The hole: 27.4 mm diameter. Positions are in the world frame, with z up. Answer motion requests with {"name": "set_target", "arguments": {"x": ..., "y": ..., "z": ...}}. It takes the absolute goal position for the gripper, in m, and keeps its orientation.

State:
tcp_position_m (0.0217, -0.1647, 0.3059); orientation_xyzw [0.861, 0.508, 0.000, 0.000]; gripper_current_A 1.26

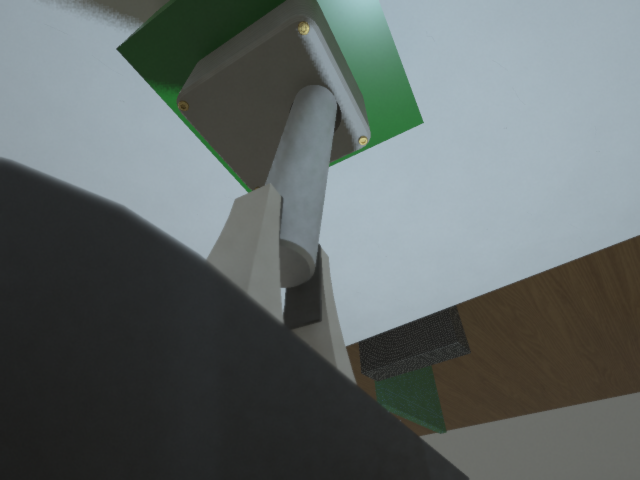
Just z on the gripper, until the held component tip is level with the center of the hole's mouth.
{"name": "set_target", "arguments": {"x": 0.0217, "y": -0.1647, "z": 0.3032}}
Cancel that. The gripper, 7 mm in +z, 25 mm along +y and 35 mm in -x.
{"name": "set_target", "arguments": {"x": -0.0133, "y": -0.1397, "z": 0.3129}}
